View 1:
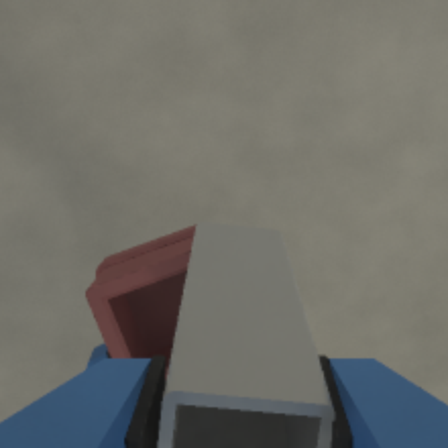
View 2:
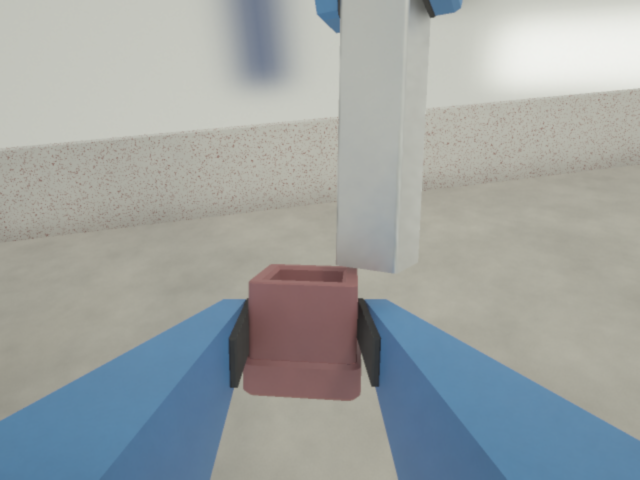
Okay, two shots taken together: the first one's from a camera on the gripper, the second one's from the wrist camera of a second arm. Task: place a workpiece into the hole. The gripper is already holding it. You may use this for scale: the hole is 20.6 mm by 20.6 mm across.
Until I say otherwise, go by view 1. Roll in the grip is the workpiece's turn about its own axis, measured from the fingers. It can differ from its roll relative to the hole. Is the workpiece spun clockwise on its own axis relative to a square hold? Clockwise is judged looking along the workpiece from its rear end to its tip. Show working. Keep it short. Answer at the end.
Across its tip, its midline runs from (191,263) to (277,272)
Square in the fingers, that would run from (191,267) to (278,267)
So it's rolled about 6° clockwise
Answer: yes

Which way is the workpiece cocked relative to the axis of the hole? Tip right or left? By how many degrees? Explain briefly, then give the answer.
Tip at (235,267)
50 mm back along its center line: (237,343)
If it were straight, that would be at (232,329)
The difference has a component of 4.7 px right
At about 5.86 px/mm, that's 4.7 / 5.86 = 0.8 mm
Its rear end leans asin(0.8 / 50) = 1° that way, so its tip points left
Answer: 1° left

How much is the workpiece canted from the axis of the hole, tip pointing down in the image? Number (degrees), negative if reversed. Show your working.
Tip at (235,267)
50 mm back along its center line: (237,343)
If it were straight, that would be at (232,329)
The difference has a component of 13.8 px down in the image
At about 5.63 px/mm, that's 13.8 / 5.63 = 2.5 mm
Its rear end leans asin(2.5 / 50) = 3° that way, so its tip points up in the image
Answer: -3

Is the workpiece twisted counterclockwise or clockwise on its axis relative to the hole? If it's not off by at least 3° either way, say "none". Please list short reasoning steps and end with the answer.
Across its tip, its midline runs from (191,263) to (277,272)
Matched to the hole, that would run from (194,282) to (275,253)
So it's rolled about 27° clockwise
Answer: clockwise

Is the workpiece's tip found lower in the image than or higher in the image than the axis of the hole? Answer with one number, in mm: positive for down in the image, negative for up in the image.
-14.3

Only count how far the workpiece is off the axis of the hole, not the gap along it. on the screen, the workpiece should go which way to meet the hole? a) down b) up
a
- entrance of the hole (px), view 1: (163,325)
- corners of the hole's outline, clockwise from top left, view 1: (106,300), (189,270), (219,349), (139,378)
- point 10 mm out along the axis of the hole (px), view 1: (159,337)
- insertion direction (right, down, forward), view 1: [-0.05, -0.18, 0.98]
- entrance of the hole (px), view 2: (308,273)
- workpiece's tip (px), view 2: (377,263)
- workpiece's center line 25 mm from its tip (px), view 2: (380,182)
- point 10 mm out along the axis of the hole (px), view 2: (308,239)
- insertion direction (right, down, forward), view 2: [-0.02, 0.99, 0.11]
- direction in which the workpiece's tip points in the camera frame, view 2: [-0.01, 0.99, 0.16]
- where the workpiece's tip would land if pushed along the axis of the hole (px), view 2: (377,270)
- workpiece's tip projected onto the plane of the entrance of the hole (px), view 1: (235,265)
